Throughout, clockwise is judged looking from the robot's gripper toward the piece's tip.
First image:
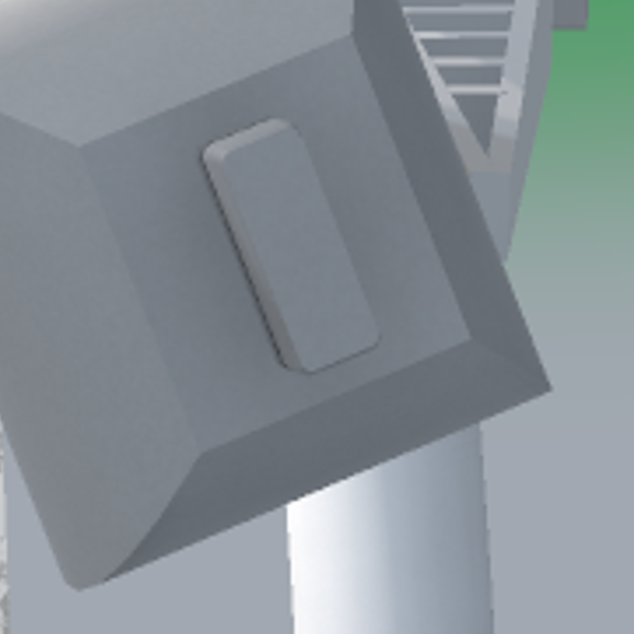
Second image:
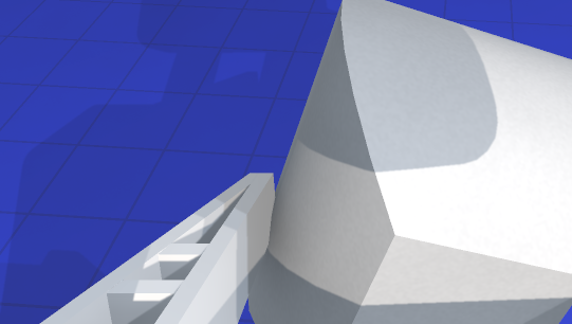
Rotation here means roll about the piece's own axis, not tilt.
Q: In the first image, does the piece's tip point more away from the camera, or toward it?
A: toward
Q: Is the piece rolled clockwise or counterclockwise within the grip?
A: clockwise
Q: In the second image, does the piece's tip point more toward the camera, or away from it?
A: away
